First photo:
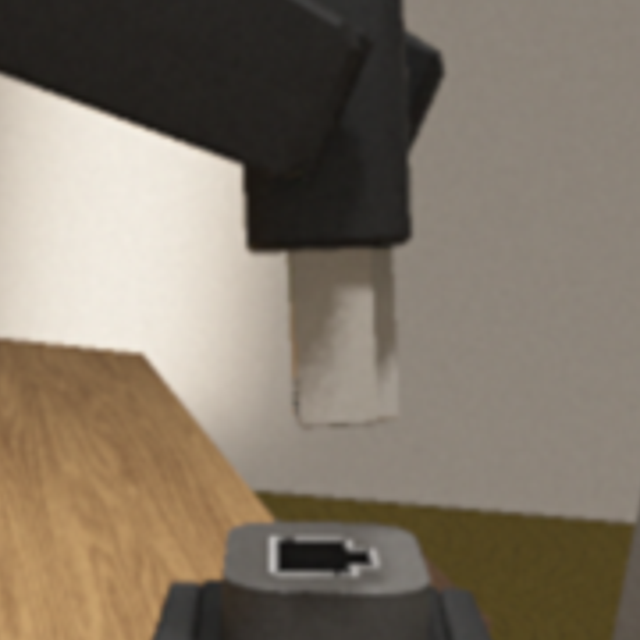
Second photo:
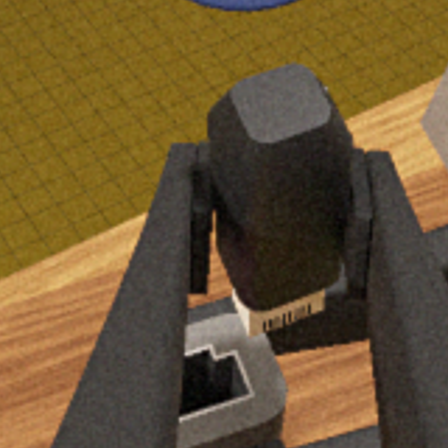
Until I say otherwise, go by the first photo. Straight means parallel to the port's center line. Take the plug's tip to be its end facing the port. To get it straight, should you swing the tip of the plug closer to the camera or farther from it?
farther
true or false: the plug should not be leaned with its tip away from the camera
false
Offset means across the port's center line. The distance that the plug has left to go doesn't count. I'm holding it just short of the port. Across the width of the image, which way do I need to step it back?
To the left.
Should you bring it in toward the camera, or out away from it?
Out away from it
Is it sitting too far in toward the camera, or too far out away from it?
Too far in toward the camera
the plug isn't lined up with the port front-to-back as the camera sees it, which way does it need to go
back, away from the camera
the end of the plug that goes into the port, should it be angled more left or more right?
left
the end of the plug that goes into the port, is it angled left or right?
right
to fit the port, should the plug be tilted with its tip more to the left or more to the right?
left
